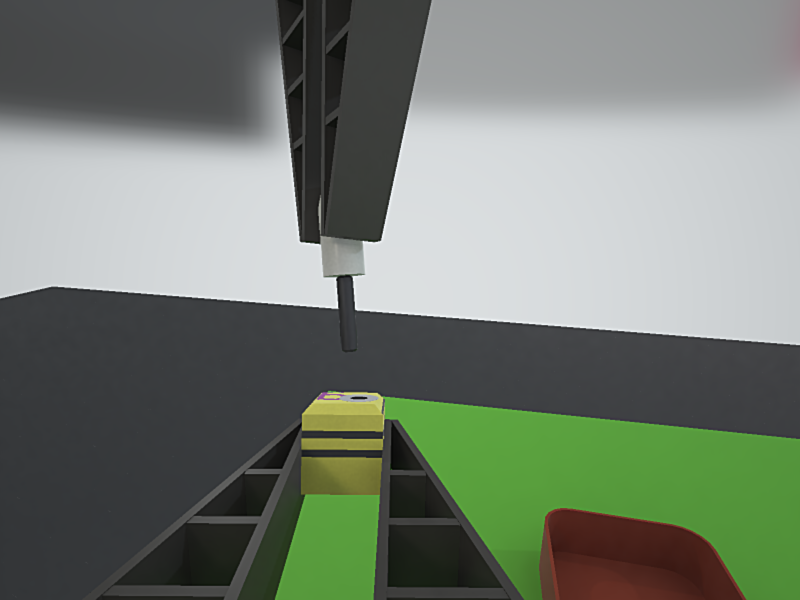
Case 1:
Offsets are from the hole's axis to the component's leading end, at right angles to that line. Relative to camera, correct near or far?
Far
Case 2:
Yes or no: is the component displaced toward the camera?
Yes
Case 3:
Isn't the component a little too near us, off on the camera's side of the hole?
Yes
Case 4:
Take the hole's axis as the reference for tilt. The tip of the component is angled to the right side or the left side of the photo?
It is angled to the right side.
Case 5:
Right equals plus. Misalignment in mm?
-2.3 mm
